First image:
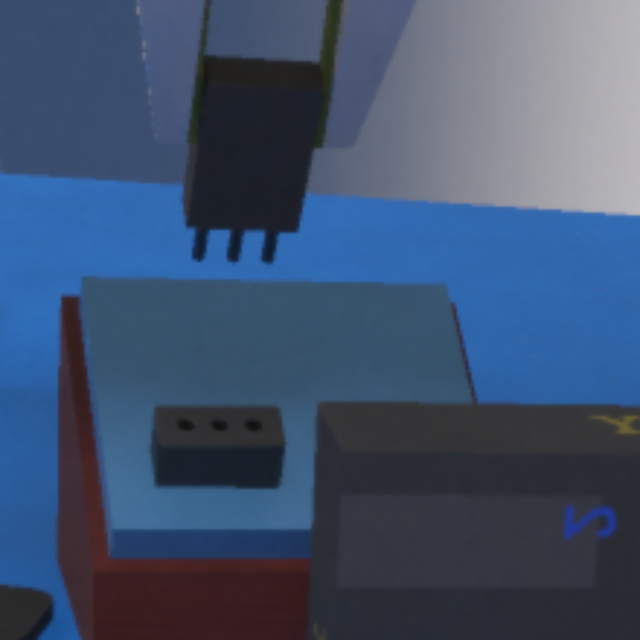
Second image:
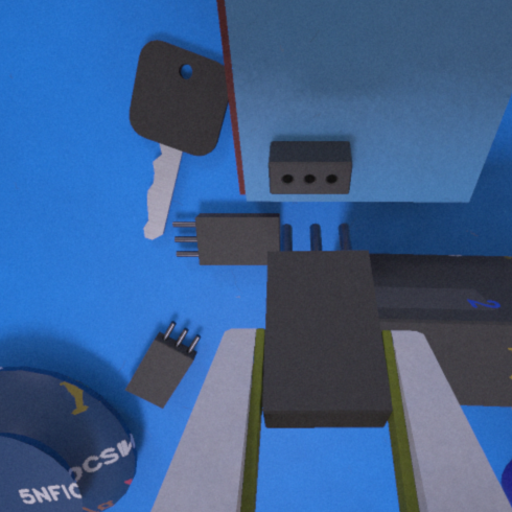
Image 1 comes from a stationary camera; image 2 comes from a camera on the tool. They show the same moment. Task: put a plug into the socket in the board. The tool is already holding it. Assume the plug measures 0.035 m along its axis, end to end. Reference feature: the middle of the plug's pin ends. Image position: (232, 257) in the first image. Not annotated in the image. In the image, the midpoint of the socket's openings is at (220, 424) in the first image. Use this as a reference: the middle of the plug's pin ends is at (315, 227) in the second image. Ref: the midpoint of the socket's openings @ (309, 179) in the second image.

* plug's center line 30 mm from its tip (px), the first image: (259, 99)
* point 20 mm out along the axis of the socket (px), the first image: (232, 322)
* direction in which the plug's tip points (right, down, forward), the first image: [-0.23, 0.59, 0.77]
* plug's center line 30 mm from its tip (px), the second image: (324, 384)
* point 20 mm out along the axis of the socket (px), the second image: (310, 239)
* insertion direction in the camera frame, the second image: [0.03, -0.77, 0.64]
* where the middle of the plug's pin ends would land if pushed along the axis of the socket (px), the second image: (313, 148)
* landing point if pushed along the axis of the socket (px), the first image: (217, 387)
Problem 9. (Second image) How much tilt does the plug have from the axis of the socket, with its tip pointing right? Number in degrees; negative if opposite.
-1.4
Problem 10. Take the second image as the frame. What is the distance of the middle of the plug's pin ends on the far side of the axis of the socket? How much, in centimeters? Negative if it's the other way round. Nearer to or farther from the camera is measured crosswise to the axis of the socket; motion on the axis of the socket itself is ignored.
-0.8
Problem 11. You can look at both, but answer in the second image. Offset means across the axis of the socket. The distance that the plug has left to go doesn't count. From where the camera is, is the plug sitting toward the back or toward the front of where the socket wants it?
front
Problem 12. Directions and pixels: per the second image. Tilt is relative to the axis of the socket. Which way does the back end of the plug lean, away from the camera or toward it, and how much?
Away from the camera, 3.7 degrees.
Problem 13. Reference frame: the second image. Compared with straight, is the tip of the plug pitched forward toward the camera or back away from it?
The tip is pitched forward toward the camera.
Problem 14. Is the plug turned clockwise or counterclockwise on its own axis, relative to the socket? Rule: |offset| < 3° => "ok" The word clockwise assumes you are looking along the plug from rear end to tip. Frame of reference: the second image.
ok
